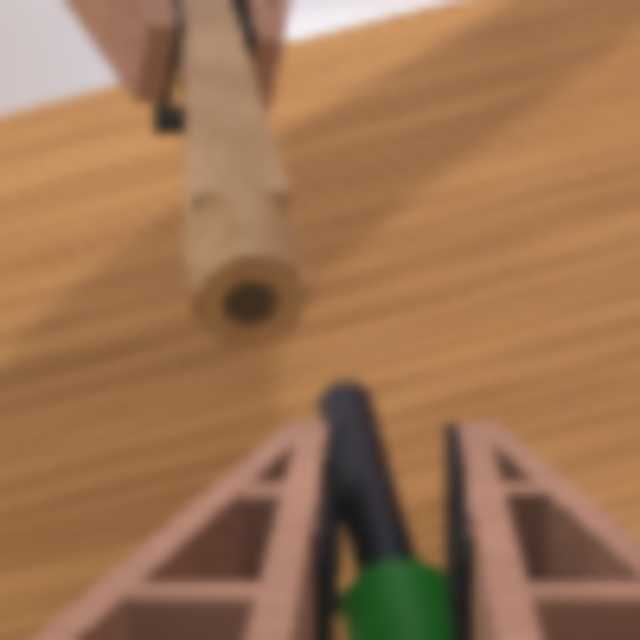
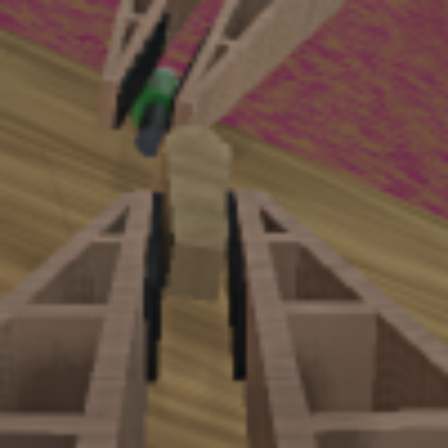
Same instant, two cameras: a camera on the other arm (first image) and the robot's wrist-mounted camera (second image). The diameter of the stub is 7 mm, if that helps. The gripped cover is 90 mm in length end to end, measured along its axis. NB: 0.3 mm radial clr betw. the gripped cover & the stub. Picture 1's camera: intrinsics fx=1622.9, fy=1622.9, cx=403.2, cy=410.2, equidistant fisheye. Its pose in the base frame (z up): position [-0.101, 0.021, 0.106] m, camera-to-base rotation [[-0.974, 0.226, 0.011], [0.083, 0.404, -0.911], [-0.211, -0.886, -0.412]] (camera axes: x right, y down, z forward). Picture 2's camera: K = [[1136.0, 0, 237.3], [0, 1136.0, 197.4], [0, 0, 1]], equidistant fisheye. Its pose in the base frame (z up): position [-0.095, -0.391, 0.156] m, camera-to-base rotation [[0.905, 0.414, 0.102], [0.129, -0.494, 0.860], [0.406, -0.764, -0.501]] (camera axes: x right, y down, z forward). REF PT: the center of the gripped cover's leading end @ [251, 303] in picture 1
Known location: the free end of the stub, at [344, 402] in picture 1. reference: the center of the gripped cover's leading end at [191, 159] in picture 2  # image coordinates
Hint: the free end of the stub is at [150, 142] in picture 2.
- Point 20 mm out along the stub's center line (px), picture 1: [320, 307]
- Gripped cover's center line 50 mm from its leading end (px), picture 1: [216, 99]
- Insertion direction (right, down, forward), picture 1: [0.19, 0.64, -0.75]
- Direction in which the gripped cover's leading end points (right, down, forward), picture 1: [0.18, 0.68, -0.71]
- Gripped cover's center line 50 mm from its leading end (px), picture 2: [193, 210]
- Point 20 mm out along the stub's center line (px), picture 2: [147, 162]
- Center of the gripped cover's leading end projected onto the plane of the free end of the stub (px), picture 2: [191, 140]
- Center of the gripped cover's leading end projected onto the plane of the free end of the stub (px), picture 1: [269, 395]

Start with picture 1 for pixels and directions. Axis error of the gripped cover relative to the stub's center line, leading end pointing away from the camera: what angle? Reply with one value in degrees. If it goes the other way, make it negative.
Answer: 3

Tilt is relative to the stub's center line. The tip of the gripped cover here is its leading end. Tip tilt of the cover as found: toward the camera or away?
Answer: As found, the tip is tilted 3° away from the camera.

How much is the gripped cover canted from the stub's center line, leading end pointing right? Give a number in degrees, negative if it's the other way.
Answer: -1

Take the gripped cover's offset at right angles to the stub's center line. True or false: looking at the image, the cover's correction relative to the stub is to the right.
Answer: True

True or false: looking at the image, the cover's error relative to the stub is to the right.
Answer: False

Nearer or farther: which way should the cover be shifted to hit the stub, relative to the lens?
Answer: Farther
